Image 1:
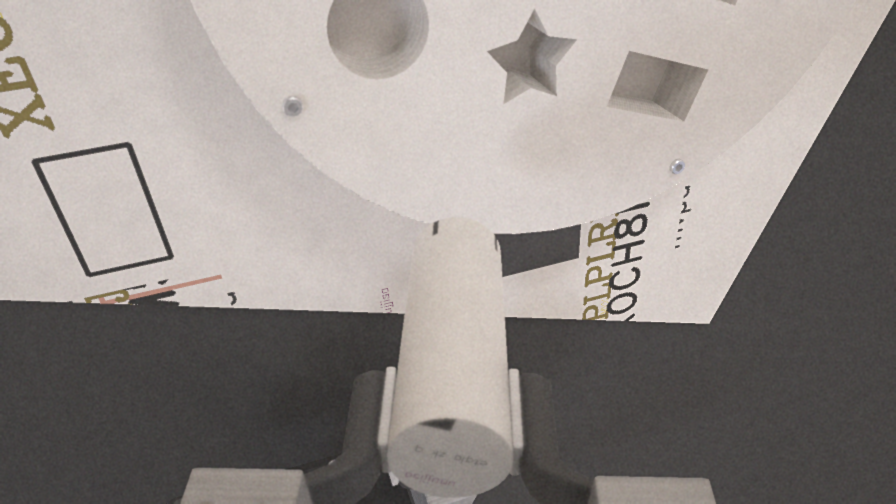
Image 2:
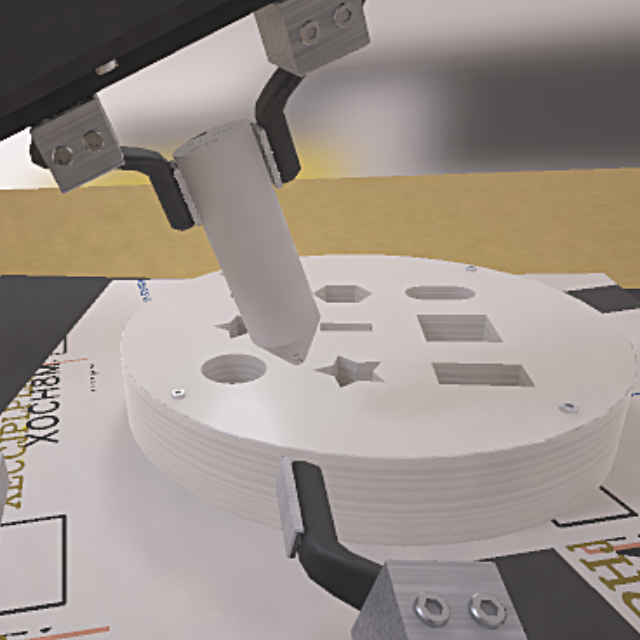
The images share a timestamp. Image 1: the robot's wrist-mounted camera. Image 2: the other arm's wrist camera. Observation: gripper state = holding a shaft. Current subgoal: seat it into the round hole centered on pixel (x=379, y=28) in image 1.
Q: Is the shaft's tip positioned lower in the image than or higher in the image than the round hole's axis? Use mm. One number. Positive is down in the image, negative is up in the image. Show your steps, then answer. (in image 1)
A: Tip at (457, 225), round hole at (379, 28)
Gap along the axis ≈ 23.9 mm
Pushed straight in, it lands at (431, 184)
Its miss has a component of 160.6 px down in the image
Scale that way ≈ 3.51 px/mm
Offset = 160.6 / 3.51 = 45.8 mm
Answer: 45.8
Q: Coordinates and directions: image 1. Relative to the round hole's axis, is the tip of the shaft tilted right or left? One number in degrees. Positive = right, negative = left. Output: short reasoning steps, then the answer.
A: Tip at (457, 225)
50 mm back along its center line: (453, 361)
If it were straight, that would be at (535, 349)
The difference has a component of 78.6 px left
At about 4.75 px/mm, that's 78.6 / 4.75 = 16.5 mm
Its rear end leans asin(16.5 / 50) = 19° that way, so its tip points right
Answer: 19
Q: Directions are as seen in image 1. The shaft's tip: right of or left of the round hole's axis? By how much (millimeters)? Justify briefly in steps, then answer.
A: Tip at (457, 225), round hole at (379, 28)
Gap along the axis ≈ 23.9 mm
Pushed straight in, it lands at (431, 184)
Its miss has a component of 46.9 px right
Scale that way ≈ 3.62 px/mm
Offset = 46.9 / 3.62 = 13.0 mm
Answer: 13.0 mm right
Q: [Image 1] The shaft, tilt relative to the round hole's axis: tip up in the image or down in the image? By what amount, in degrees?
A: 1° up
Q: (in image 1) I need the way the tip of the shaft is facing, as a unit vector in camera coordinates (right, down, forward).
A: [0.03, -0.58, 0.81]
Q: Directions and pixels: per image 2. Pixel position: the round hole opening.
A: (233, 368)
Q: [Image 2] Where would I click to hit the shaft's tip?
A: (298, 361)
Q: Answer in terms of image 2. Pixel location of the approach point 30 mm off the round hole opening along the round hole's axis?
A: (230, 296)
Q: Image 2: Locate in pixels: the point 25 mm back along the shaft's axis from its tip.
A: (271, 293)
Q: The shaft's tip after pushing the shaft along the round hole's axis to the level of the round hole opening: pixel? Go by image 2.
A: (298, 426)
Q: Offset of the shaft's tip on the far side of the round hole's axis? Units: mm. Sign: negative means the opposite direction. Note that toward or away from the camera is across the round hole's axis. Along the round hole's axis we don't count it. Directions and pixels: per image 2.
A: -42.0
